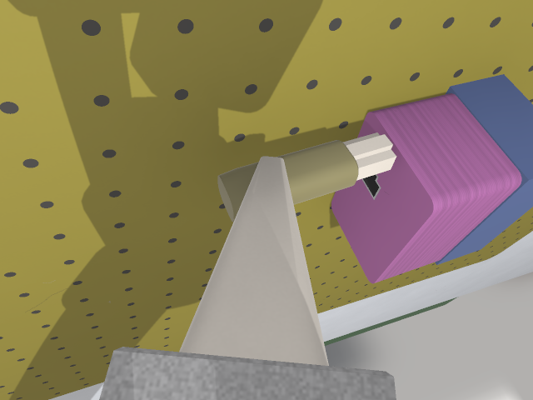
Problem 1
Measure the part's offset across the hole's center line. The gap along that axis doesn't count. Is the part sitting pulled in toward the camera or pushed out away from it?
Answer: Pulled in toward the camera, 18.5 mm.
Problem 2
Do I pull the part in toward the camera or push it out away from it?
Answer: Push it out away from the camera, 18.5 mm.
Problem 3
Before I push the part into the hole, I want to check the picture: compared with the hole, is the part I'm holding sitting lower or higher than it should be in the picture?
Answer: higher
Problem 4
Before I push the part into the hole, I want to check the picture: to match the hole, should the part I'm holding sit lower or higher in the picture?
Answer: lower
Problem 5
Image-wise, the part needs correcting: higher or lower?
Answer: Lower
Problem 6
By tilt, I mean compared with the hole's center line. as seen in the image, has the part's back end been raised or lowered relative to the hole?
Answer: it's been lowered.
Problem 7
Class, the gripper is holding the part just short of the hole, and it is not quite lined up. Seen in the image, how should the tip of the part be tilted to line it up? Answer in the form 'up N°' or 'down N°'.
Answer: down 2°
